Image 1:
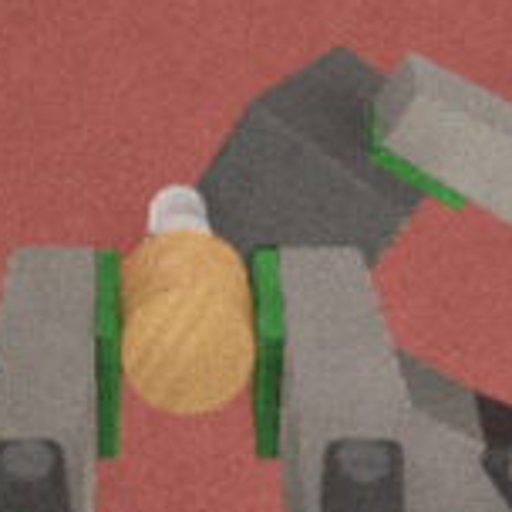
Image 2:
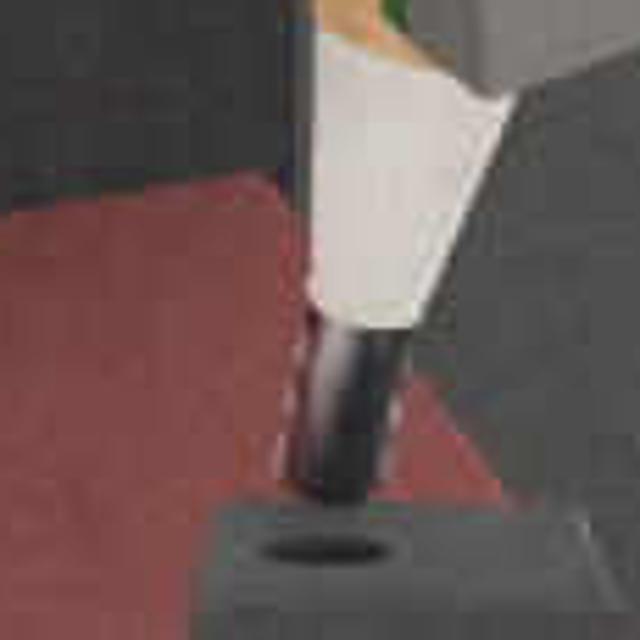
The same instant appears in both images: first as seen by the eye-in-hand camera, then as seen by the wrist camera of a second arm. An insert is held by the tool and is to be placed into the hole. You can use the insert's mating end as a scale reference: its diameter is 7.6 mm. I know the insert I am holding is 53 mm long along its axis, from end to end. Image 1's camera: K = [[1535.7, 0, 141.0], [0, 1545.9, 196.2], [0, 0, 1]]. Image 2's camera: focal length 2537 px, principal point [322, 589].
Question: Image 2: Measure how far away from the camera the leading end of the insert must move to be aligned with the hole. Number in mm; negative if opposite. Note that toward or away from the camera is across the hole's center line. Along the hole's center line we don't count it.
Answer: -14.9
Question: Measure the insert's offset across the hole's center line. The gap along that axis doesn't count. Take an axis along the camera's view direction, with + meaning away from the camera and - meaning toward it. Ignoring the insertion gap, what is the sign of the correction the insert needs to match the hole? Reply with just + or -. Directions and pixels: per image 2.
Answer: -
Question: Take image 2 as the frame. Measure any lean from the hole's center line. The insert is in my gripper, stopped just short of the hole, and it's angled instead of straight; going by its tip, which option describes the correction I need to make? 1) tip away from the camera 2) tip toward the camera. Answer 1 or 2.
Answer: 2
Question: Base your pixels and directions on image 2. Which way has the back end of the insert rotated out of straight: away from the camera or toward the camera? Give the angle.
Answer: Toward the camera, 17°
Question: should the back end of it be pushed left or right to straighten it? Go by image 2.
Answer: left
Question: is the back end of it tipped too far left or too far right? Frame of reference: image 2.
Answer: right
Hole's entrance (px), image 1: [270, 275]
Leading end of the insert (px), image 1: [178, 212]
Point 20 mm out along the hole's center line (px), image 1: [226, 321]
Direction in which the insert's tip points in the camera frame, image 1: [0.01, -0.26, 0.97]
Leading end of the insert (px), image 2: [326, 480]
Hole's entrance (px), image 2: [325, 549]
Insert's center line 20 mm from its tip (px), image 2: [383, 221]
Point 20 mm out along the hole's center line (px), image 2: [330, 239]
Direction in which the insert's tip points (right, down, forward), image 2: [-0.19, 0.83, 0.52]
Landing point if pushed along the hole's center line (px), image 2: [325, 499]
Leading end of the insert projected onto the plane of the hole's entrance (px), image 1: [182, 210]
